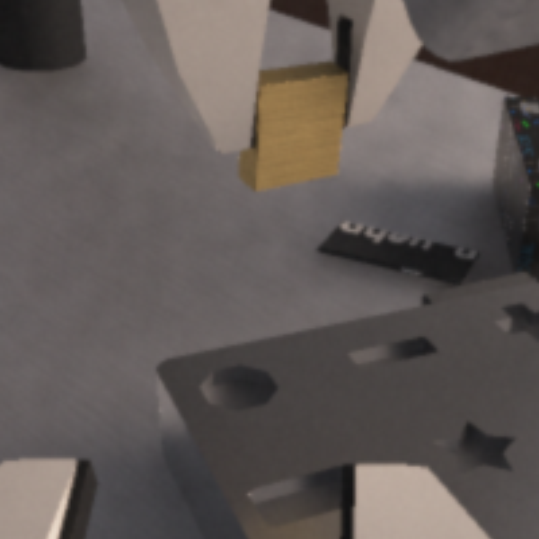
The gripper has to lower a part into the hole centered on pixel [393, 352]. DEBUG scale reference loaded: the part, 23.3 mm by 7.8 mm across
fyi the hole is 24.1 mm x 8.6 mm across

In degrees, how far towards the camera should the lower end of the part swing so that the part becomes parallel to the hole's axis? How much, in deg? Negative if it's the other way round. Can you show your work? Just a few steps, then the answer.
Lower end at [288, 175]
20 mm back along its center line: [295, 94]
If it were straight, that would be at [289, 92]
The difference has a component of 1.3 px nearer to the camera
At about 1.6 px/mm, that's 1.3 / 1.6 = 0.8 mm
Its back end leans asin(0.8 / 20) = 2° that way, so its lower end points further from the camera
So: 2
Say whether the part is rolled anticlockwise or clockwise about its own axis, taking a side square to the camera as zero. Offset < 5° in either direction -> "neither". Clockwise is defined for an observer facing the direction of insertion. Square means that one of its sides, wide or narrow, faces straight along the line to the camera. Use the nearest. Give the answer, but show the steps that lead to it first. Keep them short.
Across its lower end, its midline runs from [246, 184] to [329, 167]
Square to the camera, that would run from [239, 170] to [337, 180]
So it's rolled about 34° anticlockwise
So: anticlockwise
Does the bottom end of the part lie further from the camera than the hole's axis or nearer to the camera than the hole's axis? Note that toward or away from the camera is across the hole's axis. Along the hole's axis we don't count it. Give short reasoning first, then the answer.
Lower end at [288, 175], hole at [393, 352]
Gap along the axis ≈ 53.0 mm
Pushed straight in, it lands at [286, 360]
Its miss has a component of 13.8 px nearer to the camera
Scale that way ≈ 2.05 px/mm
Offset = 13.8 / 2.05 = 6.7 mm
So: nearer
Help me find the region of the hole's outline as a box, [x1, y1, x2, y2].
[347, 336, 439, 369]
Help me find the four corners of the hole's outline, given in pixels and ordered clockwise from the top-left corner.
[347, 353], [424, 336], [439, 351], [360, 369]
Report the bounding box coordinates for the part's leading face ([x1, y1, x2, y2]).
[237, 160, 338, 192]
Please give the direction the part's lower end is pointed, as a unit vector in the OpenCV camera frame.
[-0.12, 0.76, 0.63]
